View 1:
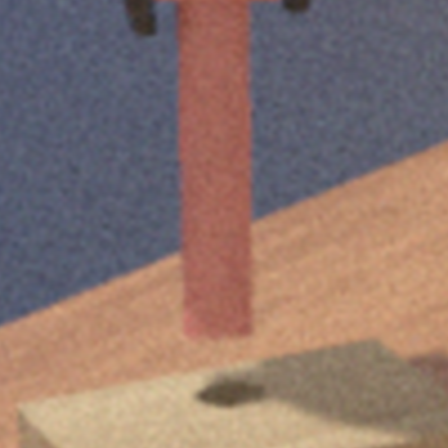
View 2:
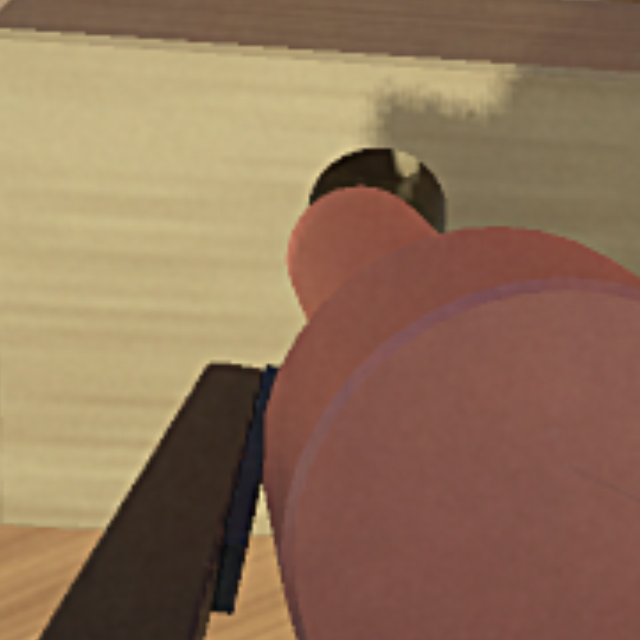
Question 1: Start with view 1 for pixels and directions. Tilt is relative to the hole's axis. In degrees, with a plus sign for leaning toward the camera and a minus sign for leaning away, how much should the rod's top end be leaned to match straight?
+15°
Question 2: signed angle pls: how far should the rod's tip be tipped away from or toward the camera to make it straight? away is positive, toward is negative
+15°
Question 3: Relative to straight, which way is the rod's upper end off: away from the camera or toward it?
Its upper end is off away from the camera.
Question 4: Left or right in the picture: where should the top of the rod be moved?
Left
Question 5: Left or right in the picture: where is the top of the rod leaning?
Right
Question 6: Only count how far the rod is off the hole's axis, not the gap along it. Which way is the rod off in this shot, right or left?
It's off to the left.
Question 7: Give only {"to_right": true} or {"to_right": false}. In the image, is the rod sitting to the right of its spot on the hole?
{"to_right": false}
